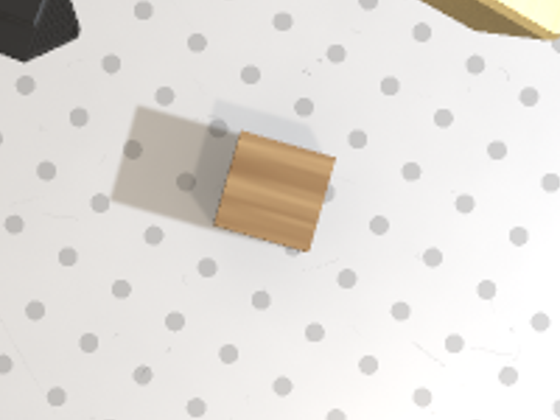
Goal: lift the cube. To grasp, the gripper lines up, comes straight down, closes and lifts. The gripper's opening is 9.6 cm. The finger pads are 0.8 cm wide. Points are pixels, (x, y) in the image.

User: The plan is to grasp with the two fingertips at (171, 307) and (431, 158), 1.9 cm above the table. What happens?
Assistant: It slips out as the fingers close.
